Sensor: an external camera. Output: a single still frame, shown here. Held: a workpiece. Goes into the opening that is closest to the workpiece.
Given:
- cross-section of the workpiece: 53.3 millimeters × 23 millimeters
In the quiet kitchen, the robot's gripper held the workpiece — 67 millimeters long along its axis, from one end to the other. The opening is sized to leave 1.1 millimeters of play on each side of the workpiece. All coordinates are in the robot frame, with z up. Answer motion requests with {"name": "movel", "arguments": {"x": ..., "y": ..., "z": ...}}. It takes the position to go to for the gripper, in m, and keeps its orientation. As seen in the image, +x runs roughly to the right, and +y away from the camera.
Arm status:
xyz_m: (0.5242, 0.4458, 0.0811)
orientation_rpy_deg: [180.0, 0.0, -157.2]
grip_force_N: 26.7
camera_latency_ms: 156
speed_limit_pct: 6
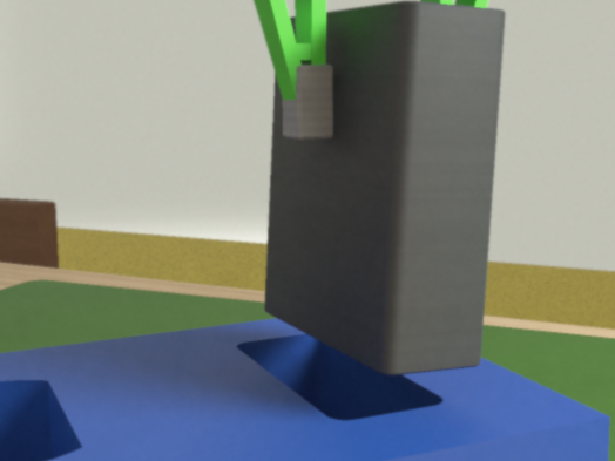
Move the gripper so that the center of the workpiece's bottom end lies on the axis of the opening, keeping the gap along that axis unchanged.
{"name": "movel", "arguments": {"x": 0.5177, "y": 0.4500, "z": 0.0811}}

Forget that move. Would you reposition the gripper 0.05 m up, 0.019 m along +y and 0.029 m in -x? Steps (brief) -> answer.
Now at (0.5242, 0.4458, 0.0811)
Move by (-0.0290, 0.0190, 0.0500)
x: 0.5242 - 0.0290 = 0.4952
y: 0.4458 + 0.0190 = 0.4648
z: 0.0811 + 0.0500 = 0.1311
So: {"name": "movel", "arguments": {"x": 0.4952, "y": 0.4648, "z": 0.1311}}
